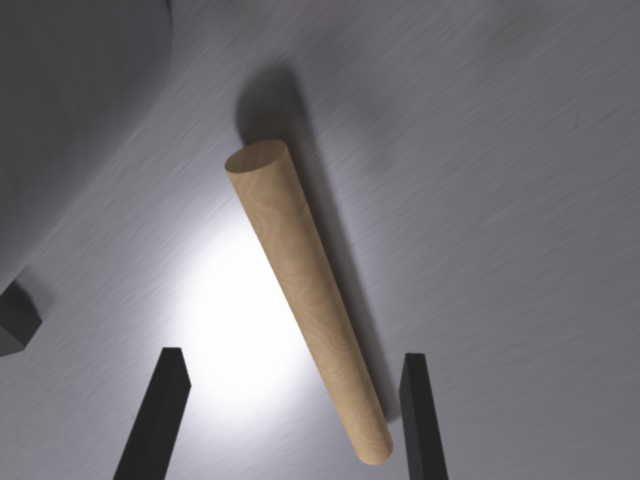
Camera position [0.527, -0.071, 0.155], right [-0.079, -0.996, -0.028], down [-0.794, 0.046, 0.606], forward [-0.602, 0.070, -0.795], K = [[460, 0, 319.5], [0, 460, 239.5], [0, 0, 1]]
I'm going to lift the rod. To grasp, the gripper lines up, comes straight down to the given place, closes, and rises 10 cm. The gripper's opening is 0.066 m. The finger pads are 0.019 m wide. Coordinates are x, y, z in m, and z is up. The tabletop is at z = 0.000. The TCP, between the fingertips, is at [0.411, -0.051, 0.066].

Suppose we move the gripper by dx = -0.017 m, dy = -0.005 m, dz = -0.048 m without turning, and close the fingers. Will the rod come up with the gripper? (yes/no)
no

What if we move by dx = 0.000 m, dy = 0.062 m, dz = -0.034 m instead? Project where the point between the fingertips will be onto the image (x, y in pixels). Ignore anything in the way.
[136, 296]

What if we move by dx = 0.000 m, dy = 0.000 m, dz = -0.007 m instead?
[295, 348]

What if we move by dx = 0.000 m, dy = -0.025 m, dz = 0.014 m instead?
[377, 406]

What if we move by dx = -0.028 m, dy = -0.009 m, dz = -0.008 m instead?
[330, 397]

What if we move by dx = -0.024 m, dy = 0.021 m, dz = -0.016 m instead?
[248, 375]

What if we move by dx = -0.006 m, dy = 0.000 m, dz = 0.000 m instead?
[296, 379]

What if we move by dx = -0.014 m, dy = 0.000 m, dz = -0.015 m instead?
[301, 357]
